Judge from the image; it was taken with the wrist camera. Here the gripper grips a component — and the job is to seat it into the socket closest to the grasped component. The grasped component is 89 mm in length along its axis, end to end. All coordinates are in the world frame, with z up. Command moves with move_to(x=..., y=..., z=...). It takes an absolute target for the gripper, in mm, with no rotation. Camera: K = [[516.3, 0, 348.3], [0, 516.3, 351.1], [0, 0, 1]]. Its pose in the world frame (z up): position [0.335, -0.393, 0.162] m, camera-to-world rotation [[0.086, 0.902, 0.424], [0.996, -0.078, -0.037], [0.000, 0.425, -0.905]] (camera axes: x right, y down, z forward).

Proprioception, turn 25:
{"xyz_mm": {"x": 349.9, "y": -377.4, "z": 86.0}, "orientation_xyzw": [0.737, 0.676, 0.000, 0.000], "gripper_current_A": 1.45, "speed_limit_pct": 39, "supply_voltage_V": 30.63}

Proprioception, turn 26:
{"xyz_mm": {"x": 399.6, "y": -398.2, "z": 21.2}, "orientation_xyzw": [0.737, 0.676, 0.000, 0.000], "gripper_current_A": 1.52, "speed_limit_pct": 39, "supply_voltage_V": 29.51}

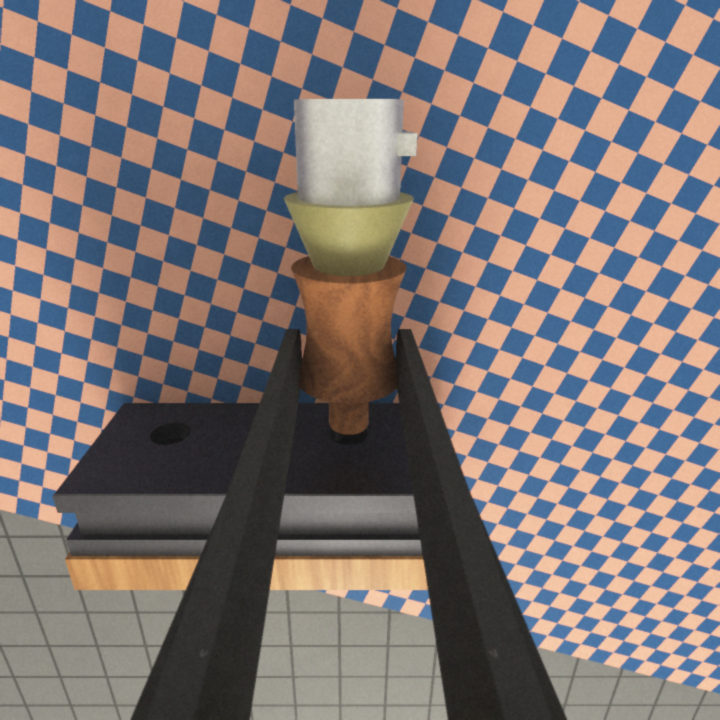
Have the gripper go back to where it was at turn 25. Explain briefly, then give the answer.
Now at {"x": 399.6, "y": -398.2, "z": 21.2}
Move by {"x": -49.7, "y": 20.8, "z": 64.8}
x: 399.6 - 49.7 = 349.9
y: -398.2 + 20.8 = -377.4
z: 21.2 + 64.8 = 86.0
Answer: move_to(x=349.9, y=-377.4, z=86.0)

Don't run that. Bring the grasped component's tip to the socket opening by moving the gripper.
move_to(x=408.2, y=-399.0, z=13.5)

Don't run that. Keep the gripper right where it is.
move_to(x=399.6, y=-398.2, z=21.2)
